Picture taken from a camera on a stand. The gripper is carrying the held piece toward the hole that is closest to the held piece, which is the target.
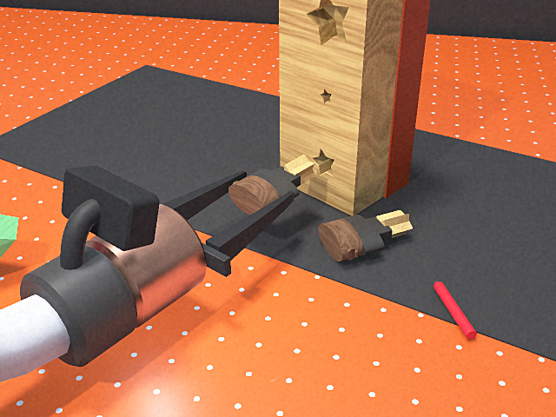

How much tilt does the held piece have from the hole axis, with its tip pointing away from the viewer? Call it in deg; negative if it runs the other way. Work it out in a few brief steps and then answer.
If it were straight, the held piece would be seen about 49° from end-on
It's seen about 51° from end-on
Its rear end leans 51 - 49 = 2° away from the viewer, so its tip points toward the viewer
=> -2

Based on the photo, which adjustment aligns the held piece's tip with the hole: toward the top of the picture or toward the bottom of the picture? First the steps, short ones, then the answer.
Tip at (307, 165), hole at (323, 163)
Gap along the axis ≈ 21.4 mm
Pushed straight in, it lands at (324, 157)
Its miss has a component of 5.8 px toward the top of the picture
Scale that way ≈ 1.15 px/mm
Offset = 5.8 / 1.15 = 5.0 mm
=> Down

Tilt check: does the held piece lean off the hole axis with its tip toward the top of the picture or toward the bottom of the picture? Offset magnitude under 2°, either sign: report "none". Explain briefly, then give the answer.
Tip at (307, 165)
50 mm back along its center line: (265, 189)
If it were straight, that would be at (265, 188)
The difference has a component of 1.0 px toward the bottom of the picture
At about 1.24 px/mm, that's 1.0 / 1.24 = 0.8 mm
Its rear end leans asin(0.8 / 50) = 1° that way, so its tip points toward the top of the picture
=> none

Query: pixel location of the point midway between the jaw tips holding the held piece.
(268, 184)

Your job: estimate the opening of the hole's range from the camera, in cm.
57.5 cm

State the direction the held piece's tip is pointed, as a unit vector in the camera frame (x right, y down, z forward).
[0.71, -0.42, 0.57]
